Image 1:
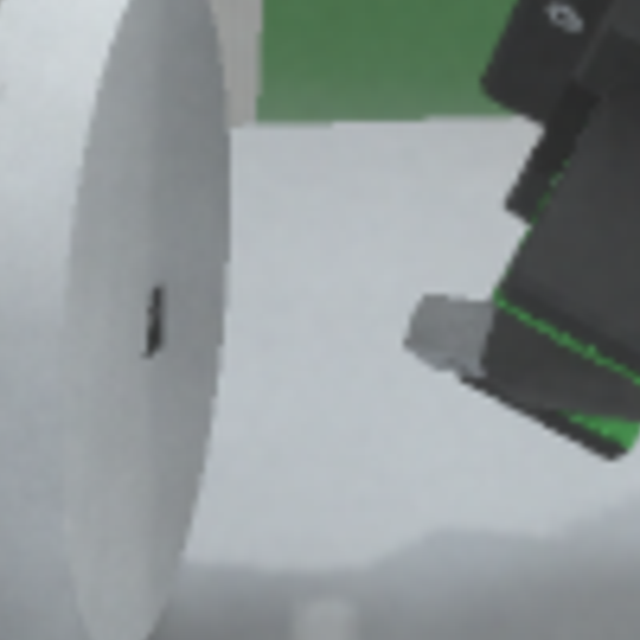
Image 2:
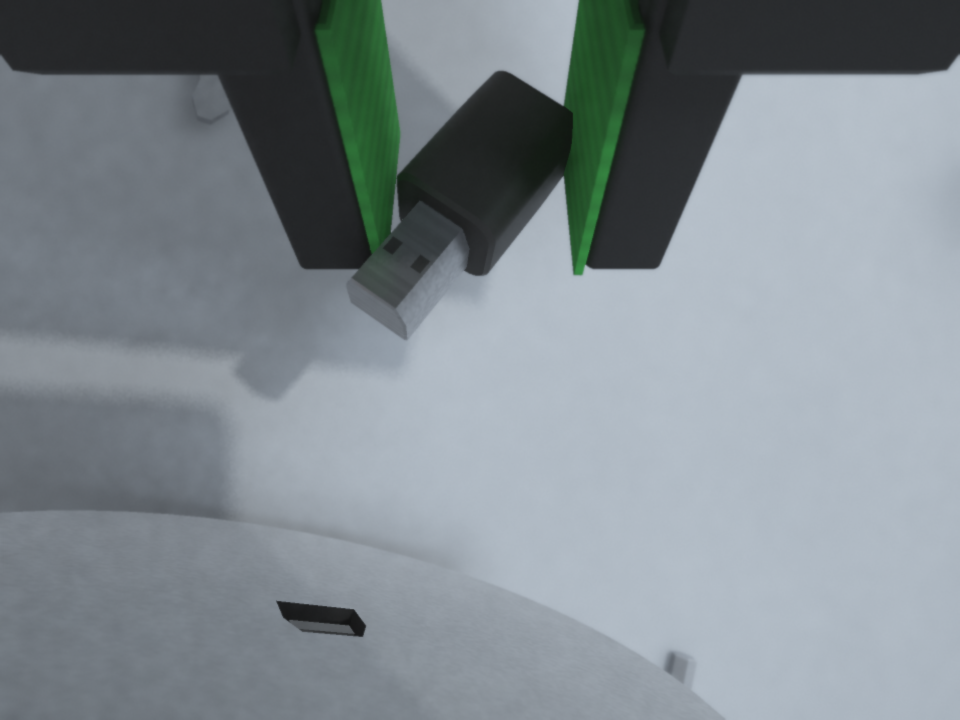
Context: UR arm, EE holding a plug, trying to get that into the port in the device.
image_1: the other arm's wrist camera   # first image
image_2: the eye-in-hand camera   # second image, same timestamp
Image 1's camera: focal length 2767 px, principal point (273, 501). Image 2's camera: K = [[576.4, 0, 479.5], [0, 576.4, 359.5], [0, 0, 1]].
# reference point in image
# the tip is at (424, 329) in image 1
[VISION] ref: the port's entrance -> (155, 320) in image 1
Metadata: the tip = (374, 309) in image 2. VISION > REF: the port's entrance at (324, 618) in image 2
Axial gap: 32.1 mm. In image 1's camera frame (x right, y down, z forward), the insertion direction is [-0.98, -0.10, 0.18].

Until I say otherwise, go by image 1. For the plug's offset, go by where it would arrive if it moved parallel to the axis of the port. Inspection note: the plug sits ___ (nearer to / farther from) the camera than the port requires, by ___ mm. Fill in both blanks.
Farther from, 4.0 mm
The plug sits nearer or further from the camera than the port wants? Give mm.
Further, 4.0 mm.
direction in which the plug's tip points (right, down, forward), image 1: [-0.82, -0.17, 0.54]
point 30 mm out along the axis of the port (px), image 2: (402, 340)
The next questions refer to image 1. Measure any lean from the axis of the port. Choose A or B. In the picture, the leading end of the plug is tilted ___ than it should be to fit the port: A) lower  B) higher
B
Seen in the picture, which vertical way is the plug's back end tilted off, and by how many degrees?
Down, 4°
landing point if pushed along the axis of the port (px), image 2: (284, 618)
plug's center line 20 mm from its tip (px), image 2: (481, 183)
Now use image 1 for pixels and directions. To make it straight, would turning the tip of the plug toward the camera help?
Yes
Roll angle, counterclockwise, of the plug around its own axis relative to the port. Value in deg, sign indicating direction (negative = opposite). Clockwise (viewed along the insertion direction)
-27
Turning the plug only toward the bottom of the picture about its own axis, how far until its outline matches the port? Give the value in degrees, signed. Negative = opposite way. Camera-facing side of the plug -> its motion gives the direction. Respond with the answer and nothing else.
+27
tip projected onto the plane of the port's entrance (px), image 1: (163, 306)
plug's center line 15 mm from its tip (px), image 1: (534, 346)
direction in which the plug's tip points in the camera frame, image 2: [-0.57, 0.76, -0.31]
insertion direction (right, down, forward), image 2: [-0.25, 0.96, -0.15]
